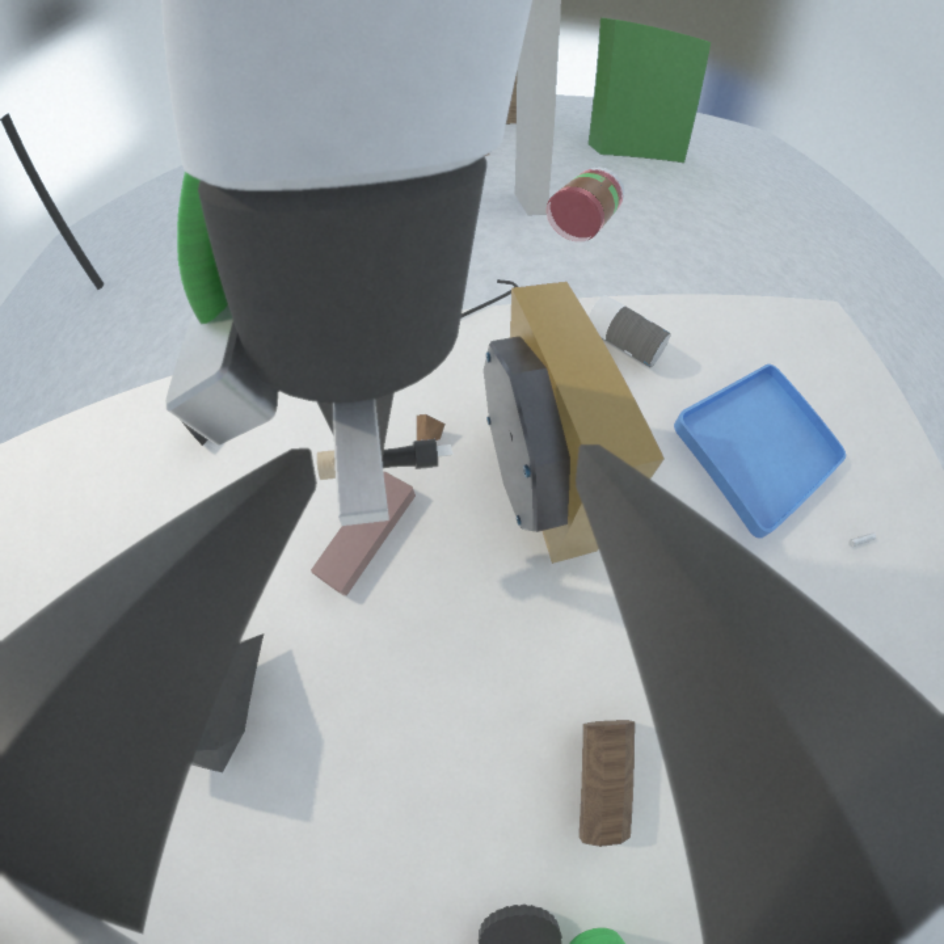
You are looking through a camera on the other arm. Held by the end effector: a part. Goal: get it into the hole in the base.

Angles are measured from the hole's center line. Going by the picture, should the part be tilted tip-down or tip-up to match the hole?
tip-up

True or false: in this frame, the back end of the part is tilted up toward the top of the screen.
True

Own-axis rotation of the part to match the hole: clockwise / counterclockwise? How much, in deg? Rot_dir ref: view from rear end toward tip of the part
Can't tell exactly from this view: somewhere between 13° clockwise and 37° counterclockwise. I'd look again from closer, or from another side.

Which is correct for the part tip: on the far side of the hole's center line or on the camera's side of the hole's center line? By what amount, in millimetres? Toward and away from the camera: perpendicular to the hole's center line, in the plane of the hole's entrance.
Unclear from this view: somewhere between 7.0 mm to the camera's side and 8.0 mm to the far side. I'd look again from closer, or from another side.

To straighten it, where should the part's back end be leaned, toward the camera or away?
It should be leaned away from the camera.

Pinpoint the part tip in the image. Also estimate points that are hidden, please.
(451, 451)

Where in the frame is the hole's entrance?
(511, 436)

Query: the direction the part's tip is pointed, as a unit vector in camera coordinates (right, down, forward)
[0.97, -0.11, 0.23]

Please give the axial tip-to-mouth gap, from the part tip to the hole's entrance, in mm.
28.5 mm

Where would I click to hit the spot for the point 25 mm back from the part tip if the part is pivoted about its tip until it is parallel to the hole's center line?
(398, 463)

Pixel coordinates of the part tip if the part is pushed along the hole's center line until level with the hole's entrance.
(512, 438)

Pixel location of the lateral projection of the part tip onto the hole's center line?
(451, 449)

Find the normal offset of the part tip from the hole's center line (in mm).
1.3 mm
